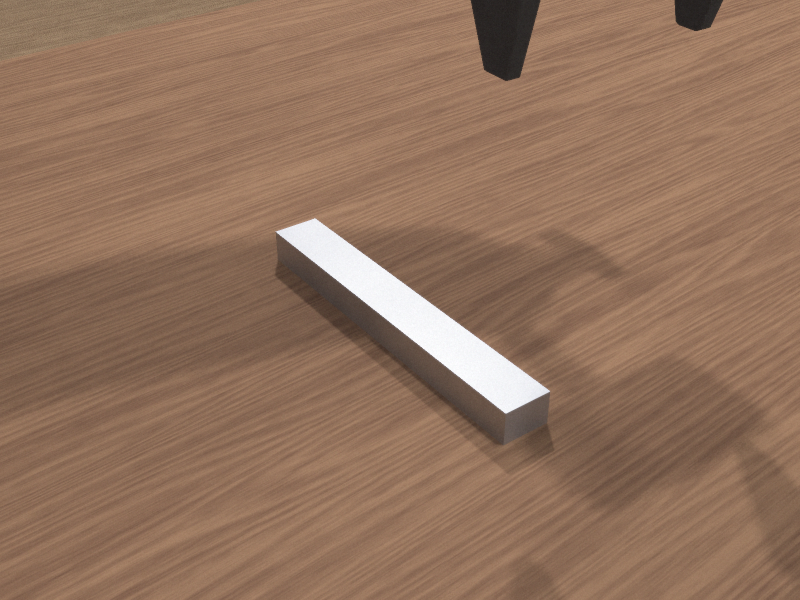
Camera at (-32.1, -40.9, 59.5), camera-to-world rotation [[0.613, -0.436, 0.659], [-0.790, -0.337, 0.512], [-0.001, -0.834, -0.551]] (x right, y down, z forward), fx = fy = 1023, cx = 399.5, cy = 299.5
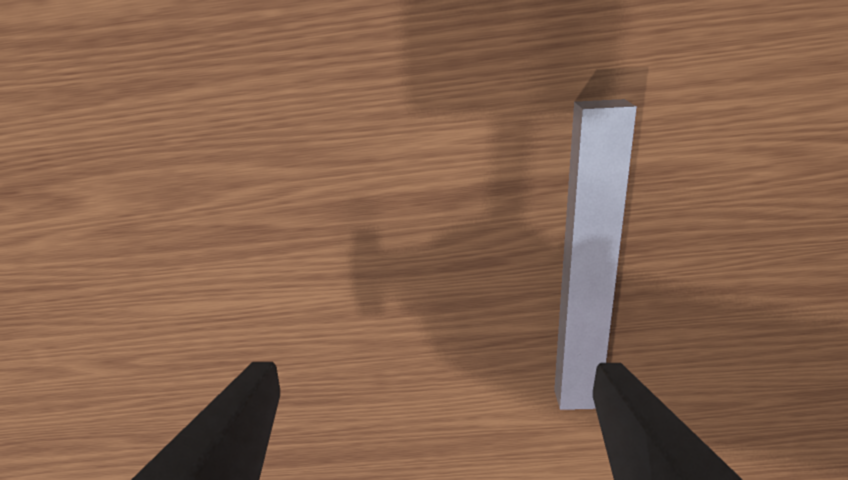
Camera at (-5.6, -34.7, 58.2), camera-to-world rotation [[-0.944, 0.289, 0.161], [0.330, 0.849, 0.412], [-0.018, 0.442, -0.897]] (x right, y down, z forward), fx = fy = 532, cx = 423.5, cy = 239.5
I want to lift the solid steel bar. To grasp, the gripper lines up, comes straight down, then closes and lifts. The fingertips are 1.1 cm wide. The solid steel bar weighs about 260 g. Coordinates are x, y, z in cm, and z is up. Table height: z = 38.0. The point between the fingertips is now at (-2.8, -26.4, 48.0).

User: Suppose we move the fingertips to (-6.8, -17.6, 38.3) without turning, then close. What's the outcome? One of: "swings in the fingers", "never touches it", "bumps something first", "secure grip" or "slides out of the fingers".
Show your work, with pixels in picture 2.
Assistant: Open fingertips: (496, 356) and (663, 356)
Their height above the table: 0.3 cm
Way in: clear.
The fingers overlap it by 1.0 cm from their tips.
Width at the pads: 1.8 cm
Once gripped, the pads press on it head-on.
Weight: about 260 g
Center of mass: (588, 271), 4.7 cm horizontally from the middle of where it's gripped
The pads can hold that.
Answer: secure grip

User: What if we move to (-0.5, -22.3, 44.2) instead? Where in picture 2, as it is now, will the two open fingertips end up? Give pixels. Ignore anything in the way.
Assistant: (301, 408) and (523, 409)

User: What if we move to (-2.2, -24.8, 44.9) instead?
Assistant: (312, 353) and (560, 353)
